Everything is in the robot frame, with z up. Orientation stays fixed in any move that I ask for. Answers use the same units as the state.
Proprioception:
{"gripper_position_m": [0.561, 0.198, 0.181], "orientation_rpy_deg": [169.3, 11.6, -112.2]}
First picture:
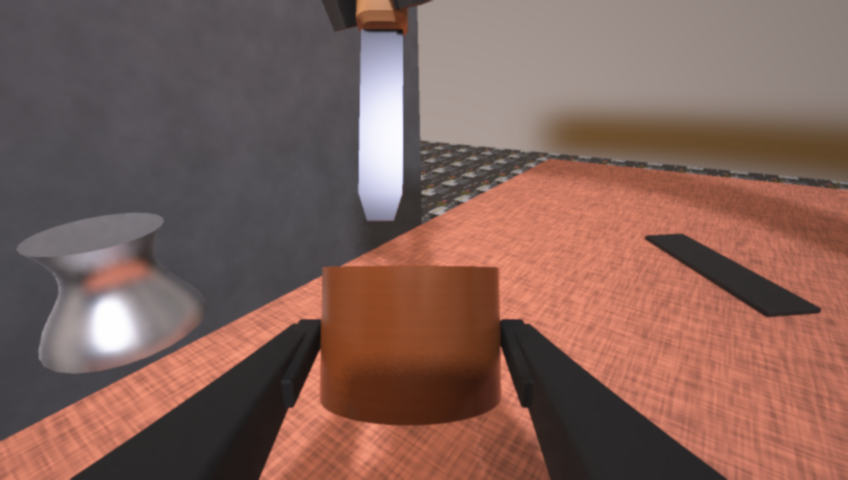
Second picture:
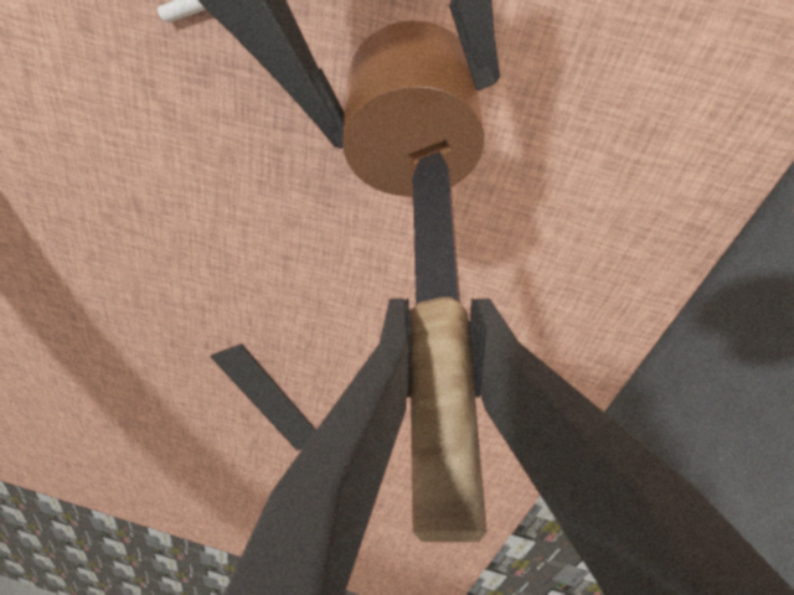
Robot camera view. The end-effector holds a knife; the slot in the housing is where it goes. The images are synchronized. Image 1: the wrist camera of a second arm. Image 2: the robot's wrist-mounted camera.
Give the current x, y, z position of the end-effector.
[0.561, 0.198, 0.181]
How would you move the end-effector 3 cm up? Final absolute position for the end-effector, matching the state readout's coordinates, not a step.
[0.561, 0.198, 0.211]
